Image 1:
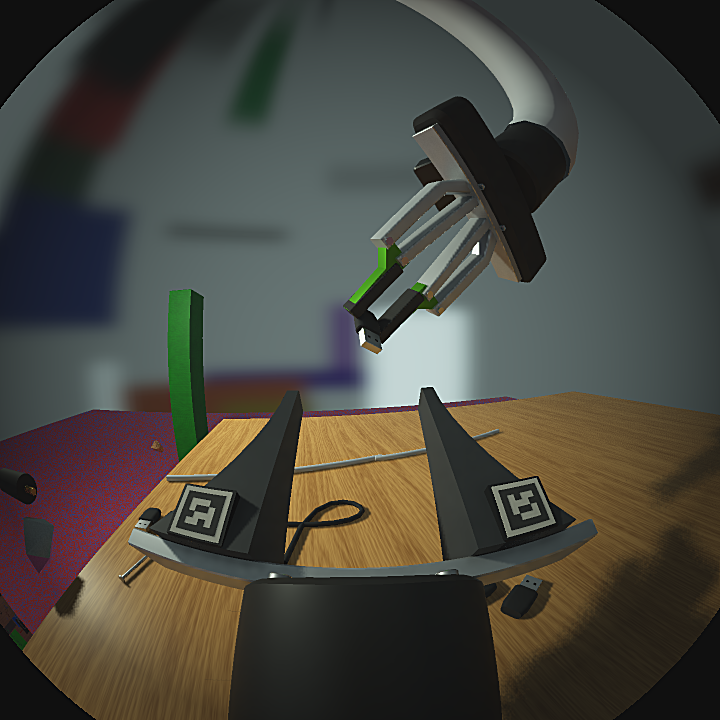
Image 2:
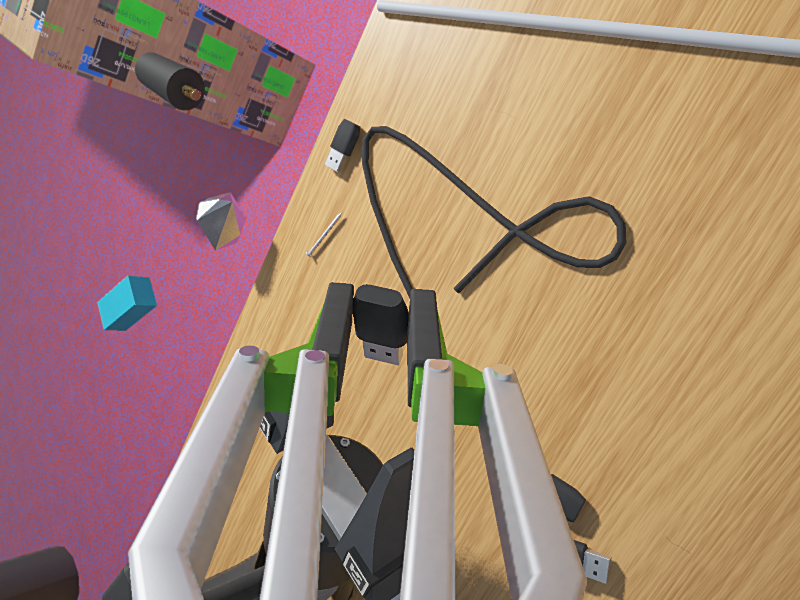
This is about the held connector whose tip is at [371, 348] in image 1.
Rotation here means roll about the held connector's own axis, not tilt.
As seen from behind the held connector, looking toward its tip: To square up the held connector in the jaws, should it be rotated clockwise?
No
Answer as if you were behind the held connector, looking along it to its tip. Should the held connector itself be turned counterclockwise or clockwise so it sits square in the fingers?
Counterclockwise
